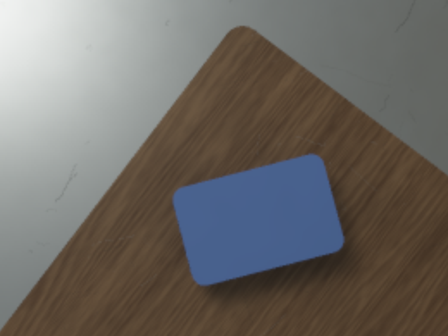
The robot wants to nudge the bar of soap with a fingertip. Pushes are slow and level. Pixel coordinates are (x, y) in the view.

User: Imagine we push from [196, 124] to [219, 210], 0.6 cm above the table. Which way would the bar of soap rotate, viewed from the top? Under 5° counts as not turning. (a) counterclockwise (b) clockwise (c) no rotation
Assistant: a
